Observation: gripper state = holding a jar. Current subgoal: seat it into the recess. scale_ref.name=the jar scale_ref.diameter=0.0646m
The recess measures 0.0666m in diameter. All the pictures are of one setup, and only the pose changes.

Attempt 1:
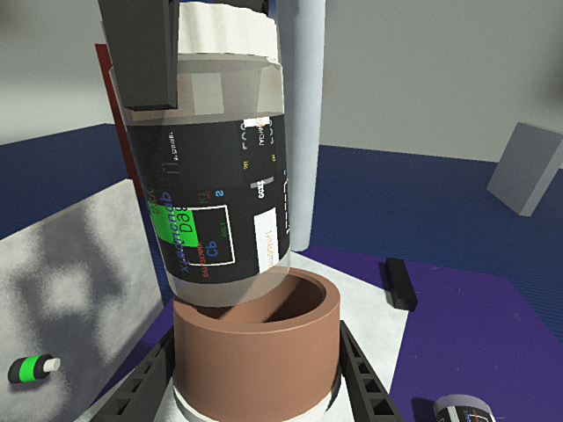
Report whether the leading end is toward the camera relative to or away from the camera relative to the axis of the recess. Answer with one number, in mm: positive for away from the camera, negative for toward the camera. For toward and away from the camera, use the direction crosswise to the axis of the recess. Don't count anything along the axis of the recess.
9

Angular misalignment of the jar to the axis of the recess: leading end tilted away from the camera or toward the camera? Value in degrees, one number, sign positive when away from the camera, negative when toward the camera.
18

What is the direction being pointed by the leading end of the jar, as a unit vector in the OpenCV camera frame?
[0.05, 0.91, 0.41]

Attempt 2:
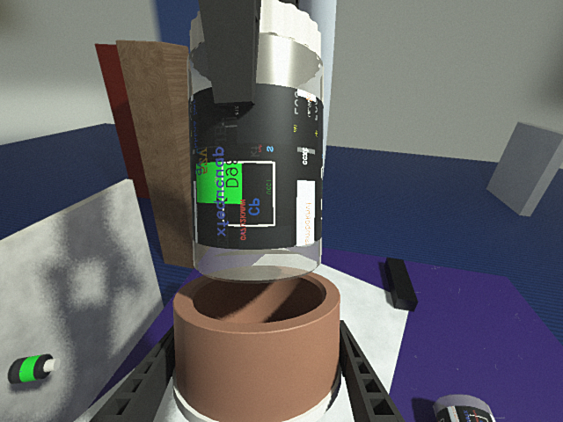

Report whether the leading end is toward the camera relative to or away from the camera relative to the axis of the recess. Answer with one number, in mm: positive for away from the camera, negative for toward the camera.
0

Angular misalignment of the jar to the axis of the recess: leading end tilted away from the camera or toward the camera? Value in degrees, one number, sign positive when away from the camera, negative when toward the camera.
0

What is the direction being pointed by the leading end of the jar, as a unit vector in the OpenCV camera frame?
[0.00, 1.00, 0.09]

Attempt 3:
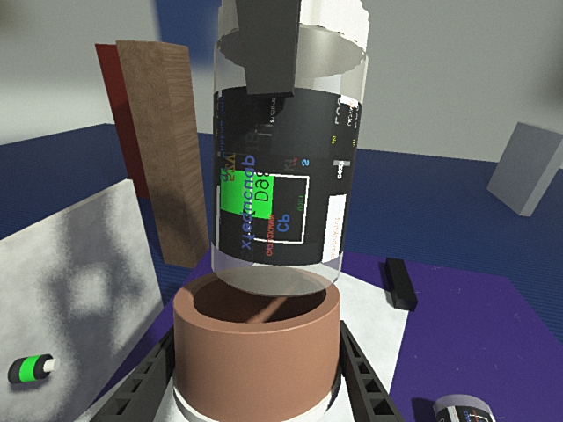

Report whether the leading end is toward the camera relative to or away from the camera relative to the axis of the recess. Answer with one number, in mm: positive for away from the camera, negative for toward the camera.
-3

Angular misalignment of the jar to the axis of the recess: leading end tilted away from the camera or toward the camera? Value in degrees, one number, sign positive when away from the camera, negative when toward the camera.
8

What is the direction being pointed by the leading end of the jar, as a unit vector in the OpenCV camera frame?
[-0.07, 0.97, 0.22]

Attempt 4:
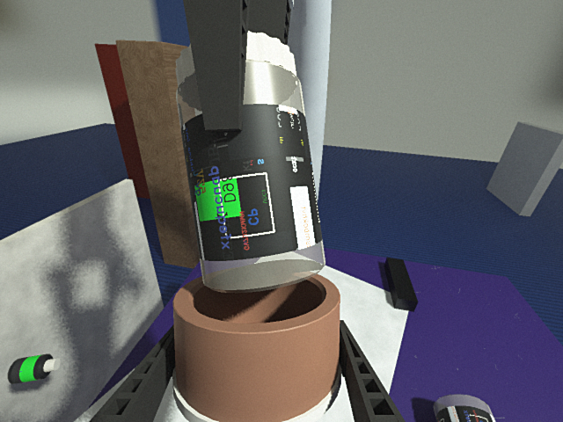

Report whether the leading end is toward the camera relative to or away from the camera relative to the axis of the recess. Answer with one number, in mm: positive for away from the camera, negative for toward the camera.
3

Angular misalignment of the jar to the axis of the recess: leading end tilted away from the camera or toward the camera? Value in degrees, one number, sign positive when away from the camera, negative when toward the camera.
-5

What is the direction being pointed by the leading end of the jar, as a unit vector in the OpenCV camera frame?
[0.14, 0.99, 0.02]

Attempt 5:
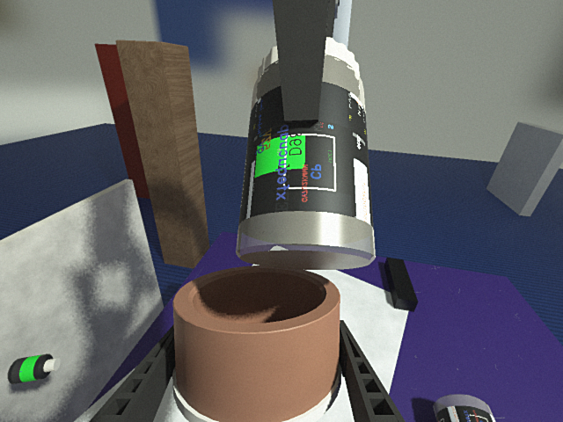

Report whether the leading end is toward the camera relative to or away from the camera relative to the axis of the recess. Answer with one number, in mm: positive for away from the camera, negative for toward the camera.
-12

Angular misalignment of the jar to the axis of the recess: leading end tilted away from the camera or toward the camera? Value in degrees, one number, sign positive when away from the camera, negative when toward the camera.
-24

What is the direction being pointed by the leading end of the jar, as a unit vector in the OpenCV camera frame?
[-0.05, 0.95, -0.32]

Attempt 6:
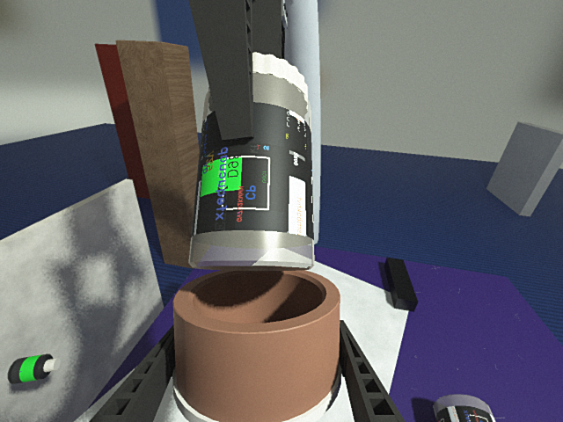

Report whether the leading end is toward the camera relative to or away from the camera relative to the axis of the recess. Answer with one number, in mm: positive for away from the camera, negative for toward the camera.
1

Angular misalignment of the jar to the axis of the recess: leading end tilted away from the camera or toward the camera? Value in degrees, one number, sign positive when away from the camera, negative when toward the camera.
-20

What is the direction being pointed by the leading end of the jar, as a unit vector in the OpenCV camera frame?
[-0.01, 0.97, -0.25]

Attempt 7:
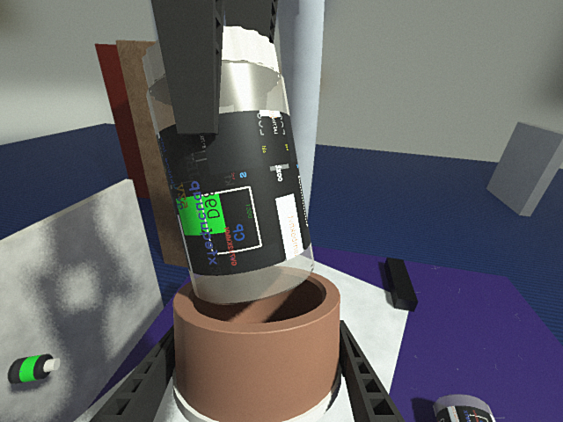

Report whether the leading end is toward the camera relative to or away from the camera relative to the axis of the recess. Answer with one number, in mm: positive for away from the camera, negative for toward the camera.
4

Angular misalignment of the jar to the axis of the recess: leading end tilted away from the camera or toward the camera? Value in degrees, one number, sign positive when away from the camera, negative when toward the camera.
2

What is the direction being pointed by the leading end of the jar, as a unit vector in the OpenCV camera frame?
[0.18, 0.97, 0.15]

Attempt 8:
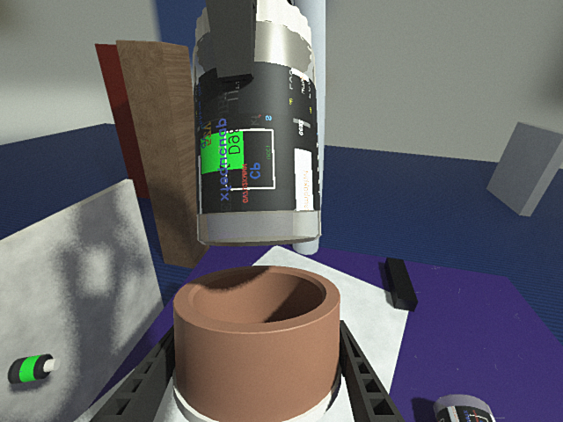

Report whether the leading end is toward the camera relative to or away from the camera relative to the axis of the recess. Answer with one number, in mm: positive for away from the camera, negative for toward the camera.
5

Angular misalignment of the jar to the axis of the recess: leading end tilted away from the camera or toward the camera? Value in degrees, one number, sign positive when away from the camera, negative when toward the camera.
-7

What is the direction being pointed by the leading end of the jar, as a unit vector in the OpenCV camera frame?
[0.03, 1.00, -0.02]
